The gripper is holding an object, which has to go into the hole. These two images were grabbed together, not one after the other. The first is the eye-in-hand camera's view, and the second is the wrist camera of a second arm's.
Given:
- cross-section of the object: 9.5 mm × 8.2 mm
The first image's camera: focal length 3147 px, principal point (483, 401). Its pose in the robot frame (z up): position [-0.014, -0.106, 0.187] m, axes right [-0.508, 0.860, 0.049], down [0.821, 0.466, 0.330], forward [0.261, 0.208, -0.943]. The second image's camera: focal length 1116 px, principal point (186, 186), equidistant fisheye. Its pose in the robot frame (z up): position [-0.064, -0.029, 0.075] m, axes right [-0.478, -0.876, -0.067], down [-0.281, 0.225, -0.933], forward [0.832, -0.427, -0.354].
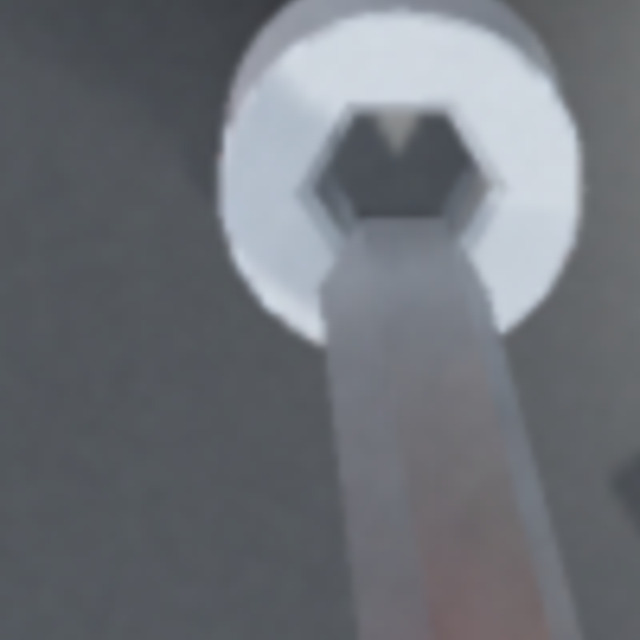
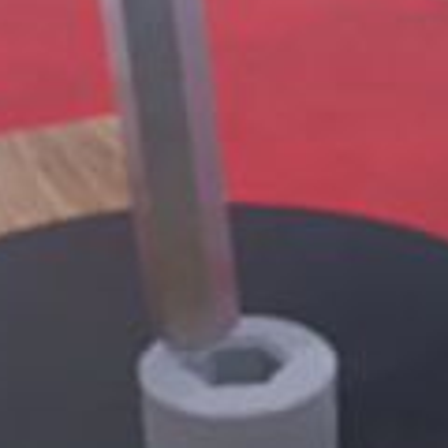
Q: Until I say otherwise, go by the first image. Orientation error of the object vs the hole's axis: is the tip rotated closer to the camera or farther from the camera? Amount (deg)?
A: closer, 2 deg

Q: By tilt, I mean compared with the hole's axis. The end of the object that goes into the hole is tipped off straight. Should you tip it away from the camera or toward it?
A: away

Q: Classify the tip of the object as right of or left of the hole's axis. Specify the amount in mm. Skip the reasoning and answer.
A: left, 0.5 mm

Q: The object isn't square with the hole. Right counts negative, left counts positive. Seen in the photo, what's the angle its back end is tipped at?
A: -2°

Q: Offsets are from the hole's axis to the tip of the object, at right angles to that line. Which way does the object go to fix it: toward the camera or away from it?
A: Toward the camera, 4.8 mm.

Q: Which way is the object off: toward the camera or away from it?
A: Away from the camera, 4.8 mm.

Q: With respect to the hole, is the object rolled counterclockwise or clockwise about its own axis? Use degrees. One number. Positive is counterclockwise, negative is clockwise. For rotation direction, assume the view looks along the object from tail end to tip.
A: -2
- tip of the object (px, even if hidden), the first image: (402, 285)
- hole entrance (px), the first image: (402, 191)
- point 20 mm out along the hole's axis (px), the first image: (412, 298)
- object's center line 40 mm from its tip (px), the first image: (460, 586)
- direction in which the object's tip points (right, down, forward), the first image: [-0.09, -0.37, 0.93]
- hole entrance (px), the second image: (236, 360)
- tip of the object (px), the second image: (195, 333)
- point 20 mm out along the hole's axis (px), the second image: (226, 181)
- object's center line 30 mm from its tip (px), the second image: (158, 59)
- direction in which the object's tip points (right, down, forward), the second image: [0.12, 0.92, 0.36]
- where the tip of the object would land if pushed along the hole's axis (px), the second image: (197, 351)
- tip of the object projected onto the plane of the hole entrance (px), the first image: (401, 274)
